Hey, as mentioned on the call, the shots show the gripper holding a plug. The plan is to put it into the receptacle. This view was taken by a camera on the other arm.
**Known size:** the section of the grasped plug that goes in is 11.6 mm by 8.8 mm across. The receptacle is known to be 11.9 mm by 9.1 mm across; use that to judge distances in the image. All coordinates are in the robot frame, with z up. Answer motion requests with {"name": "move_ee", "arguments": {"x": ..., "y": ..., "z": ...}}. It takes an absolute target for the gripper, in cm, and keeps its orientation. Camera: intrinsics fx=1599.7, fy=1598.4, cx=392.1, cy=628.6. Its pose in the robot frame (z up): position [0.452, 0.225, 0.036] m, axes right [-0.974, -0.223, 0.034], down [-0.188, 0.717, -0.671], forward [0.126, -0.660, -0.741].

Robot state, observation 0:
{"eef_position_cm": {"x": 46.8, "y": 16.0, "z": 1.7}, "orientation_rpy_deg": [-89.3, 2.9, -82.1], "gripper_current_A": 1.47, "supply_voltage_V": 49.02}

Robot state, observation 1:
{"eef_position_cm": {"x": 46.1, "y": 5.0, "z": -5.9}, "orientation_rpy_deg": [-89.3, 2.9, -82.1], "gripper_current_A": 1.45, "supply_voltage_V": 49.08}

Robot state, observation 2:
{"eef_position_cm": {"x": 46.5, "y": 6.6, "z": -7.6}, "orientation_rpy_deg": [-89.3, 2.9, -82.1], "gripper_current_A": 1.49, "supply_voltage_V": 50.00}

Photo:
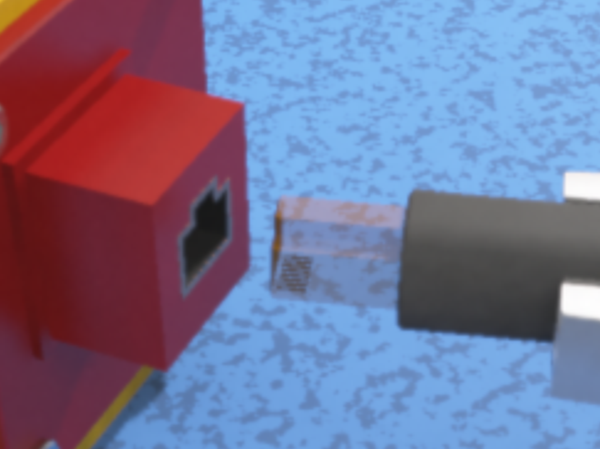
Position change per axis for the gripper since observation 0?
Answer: {"x": -0.3, "y": -9.4, "z": -9.3}
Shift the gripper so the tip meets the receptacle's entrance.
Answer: {"name": "move_ee", "arguments": {"x": 47.4, "y": 6.5, "z": -7.7}}
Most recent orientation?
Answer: [-89.3, 2.9, -82.1]
